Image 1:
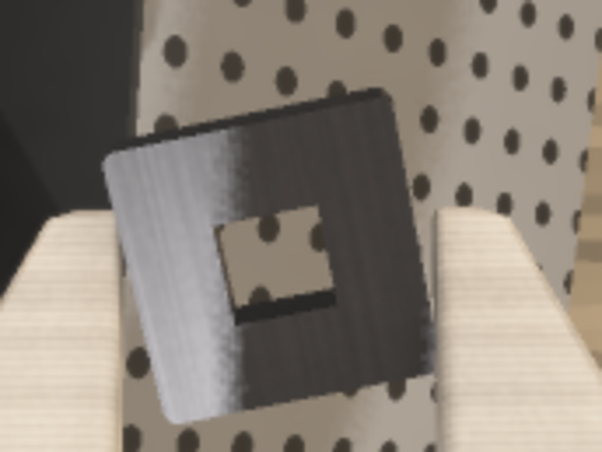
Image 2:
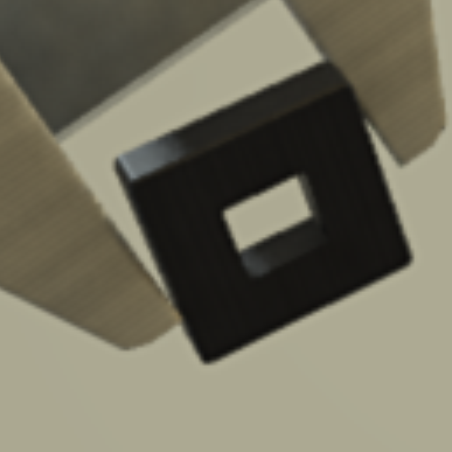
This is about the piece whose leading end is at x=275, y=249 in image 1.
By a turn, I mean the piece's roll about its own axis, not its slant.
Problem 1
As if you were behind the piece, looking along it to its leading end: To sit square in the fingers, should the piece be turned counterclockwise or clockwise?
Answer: clockwise
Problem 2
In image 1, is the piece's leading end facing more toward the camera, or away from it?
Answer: away
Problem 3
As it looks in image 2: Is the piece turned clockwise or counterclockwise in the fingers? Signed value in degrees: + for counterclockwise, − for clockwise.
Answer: -11
